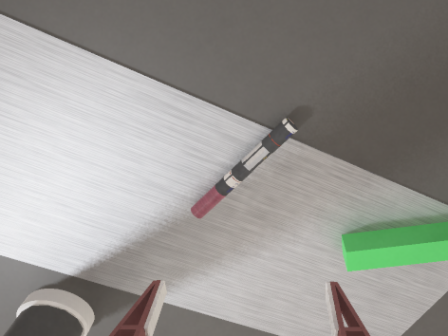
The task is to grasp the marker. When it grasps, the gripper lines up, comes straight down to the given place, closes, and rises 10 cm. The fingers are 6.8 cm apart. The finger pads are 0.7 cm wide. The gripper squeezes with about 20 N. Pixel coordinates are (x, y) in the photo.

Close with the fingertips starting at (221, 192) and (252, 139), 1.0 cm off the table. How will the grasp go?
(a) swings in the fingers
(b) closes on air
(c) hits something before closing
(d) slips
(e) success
c
